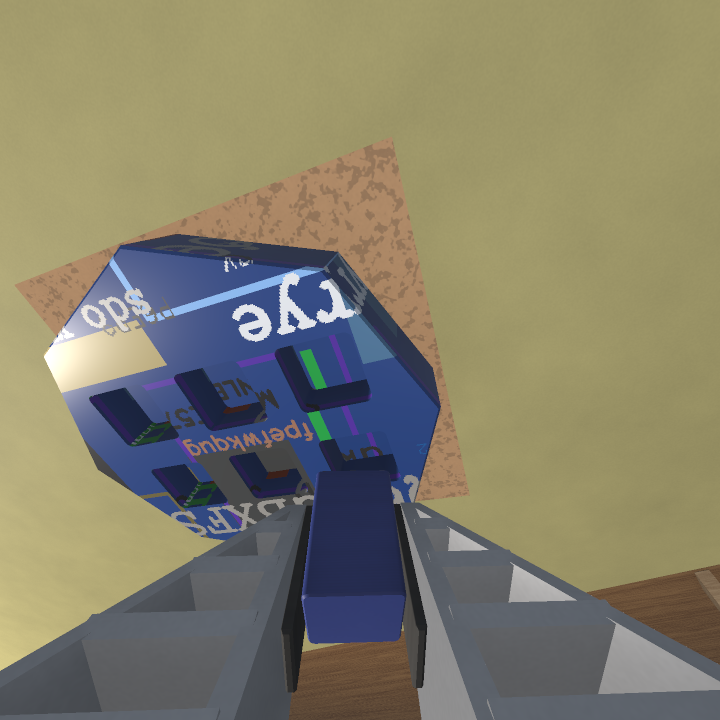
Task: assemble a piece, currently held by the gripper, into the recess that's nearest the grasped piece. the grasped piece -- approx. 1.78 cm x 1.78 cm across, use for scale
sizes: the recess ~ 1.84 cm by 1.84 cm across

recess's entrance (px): (360, 461)
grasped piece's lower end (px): (353, 494)
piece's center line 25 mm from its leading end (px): (354, 610)
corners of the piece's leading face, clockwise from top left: (316, 470), (389, 469), (386, 516), (320, 517)
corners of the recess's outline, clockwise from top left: (316, 441), (384, 430), (402, 480), (339, 488)
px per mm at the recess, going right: 3.7
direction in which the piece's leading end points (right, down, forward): [-0.03, -0.47, 0.88]
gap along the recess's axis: 7.2 mm
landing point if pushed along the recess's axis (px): (356, 472)
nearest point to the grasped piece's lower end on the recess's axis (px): (357, 483)
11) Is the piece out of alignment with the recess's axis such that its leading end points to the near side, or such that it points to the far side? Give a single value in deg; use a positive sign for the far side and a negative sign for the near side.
2
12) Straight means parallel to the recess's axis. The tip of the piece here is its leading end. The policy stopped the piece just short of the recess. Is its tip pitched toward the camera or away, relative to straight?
Its tip is pitched away from the camera.
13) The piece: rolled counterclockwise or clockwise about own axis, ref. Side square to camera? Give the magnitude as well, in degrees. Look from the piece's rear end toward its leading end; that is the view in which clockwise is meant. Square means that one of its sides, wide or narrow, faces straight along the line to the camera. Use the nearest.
0 degrees
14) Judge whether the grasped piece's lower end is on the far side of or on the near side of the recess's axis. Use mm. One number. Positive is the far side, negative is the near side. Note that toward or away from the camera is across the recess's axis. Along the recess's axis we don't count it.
4.4
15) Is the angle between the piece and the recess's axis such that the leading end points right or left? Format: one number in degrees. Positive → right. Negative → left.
-7
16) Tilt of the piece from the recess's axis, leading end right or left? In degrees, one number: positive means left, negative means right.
7
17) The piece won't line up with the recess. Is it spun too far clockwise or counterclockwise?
It's spun 18° too far clockwise.
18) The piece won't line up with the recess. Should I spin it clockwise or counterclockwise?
Spin it 18° counterclockwise.
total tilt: 7 degrees
